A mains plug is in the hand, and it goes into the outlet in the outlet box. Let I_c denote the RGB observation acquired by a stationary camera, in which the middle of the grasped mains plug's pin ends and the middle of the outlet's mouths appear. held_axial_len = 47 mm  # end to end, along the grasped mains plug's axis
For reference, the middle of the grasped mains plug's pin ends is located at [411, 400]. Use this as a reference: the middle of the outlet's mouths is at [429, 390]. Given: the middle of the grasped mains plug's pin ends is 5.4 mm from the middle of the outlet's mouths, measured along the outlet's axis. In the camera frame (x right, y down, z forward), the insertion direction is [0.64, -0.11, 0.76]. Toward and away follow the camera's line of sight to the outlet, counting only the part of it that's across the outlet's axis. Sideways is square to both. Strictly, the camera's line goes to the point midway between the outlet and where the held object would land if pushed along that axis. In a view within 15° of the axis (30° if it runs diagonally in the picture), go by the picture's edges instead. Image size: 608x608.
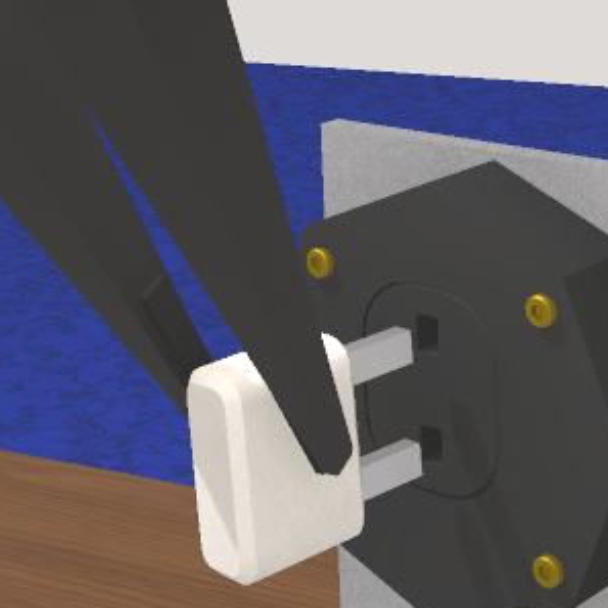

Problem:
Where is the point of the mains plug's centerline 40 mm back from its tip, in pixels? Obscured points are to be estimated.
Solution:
[243, 467]

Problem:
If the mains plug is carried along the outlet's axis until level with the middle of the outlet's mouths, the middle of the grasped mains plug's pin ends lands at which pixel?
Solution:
[429, 391]

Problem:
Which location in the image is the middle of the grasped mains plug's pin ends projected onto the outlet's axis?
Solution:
[411, 399]

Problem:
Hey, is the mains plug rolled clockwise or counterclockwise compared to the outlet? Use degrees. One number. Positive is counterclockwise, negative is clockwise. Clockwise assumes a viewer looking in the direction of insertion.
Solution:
2

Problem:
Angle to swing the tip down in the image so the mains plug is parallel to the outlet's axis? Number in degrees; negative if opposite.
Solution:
-3

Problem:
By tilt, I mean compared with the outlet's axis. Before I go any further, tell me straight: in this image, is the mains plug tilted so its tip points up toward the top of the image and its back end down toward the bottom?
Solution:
No

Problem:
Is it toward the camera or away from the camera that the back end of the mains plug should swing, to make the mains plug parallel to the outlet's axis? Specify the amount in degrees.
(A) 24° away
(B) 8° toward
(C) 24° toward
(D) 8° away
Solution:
B

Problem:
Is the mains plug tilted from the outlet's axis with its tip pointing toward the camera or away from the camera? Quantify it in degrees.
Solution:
toward, 8°

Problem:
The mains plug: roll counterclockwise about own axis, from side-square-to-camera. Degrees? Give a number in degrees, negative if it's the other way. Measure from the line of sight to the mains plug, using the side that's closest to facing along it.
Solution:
-26
